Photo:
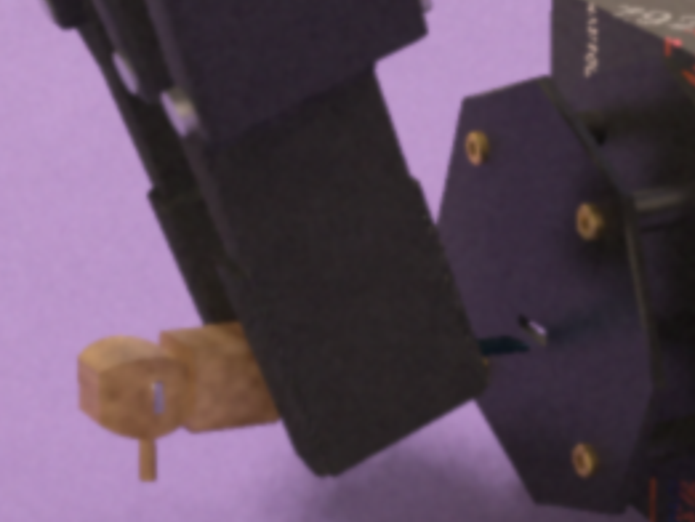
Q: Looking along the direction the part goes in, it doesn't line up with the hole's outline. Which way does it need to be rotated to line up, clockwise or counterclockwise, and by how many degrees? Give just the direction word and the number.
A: clockwise 10
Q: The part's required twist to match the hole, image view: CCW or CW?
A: CW
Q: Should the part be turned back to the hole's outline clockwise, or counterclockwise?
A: clockwise
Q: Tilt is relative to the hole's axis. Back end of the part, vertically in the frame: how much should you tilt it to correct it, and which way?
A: 5°, down
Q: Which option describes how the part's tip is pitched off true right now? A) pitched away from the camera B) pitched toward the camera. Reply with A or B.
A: A
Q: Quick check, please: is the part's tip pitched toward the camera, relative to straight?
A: No
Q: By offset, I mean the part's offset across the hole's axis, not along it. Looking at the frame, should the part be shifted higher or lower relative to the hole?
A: Higher
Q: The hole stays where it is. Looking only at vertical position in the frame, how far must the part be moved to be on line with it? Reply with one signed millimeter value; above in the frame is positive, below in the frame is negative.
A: +1 mm
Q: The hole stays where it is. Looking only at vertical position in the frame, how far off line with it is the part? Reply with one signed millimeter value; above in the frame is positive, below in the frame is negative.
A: -1 mm
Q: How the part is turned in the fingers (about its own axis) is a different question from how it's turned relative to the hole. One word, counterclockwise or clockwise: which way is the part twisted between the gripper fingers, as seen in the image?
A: counterclockwise
